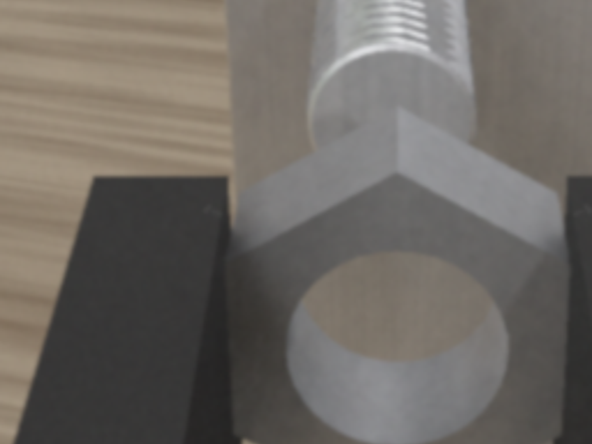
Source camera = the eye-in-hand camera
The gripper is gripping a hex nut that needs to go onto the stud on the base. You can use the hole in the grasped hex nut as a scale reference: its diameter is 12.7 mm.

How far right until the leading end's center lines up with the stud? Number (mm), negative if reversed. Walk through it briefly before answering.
Leading end at (398, 273), stud at (391, 124)
Gap along the axis ≈ 14.8 mm
Pushed straight on, it lands at (398, 169)
Its miss has a component of 7.8 px right
Scale that way ≈ 14.53 px/mm
Offset = 7.8 / 14.53 = 0.5 mm
Final answer: -0.5
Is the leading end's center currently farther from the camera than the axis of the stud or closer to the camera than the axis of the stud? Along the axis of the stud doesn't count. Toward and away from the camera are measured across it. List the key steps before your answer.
Leading end at (398, 273), stud at (391, 124)
Gap along the axis ≈ 14.8 mm
Pushed straight on, it lands at (398, 169)
Its miss has a component of 44.3 px farther from the camera
Scale that way ≈ 13.25 px/mm
Offset = 44.3 / 13.25 = 3.3 mm
Final answer: farther
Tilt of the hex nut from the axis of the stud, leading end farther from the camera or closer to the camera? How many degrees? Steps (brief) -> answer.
Leading end at (398, 273)
10 mm back along its center line: (397, 350)
If it were straight, that would be at (397, 358)
The difference has a component of 8.1 px closer to the camera
At about 14.82 px/mm, that's 8.1 / 14.82 = 0.5 mm
Its back end leans asin(0.5 / 10) = 3° that way, so its leading end points farther from the camera
Final answer: 3° farther
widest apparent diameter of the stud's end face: 168 px
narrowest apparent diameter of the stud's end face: 154 px
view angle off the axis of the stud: 24°
